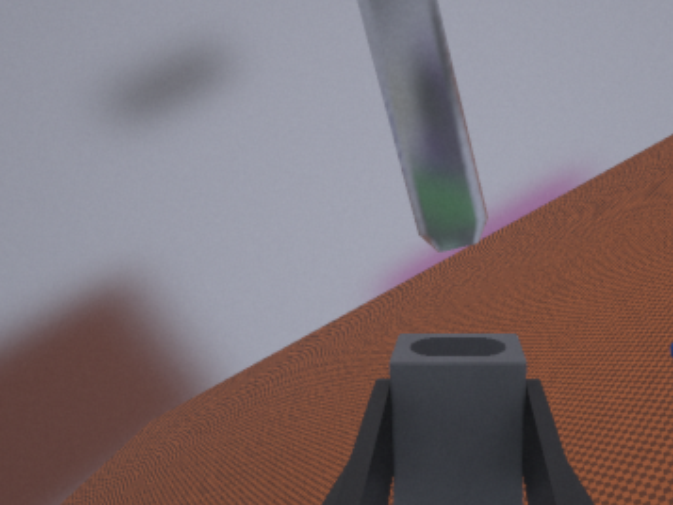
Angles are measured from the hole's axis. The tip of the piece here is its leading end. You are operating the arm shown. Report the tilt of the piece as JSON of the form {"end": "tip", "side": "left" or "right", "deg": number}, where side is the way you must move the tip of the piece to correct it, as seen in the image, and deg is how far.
{"end": "tip", "side": "left", "deg": 14}

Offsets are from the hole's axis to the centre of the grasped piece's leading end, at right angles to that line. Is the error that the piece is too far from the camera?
No
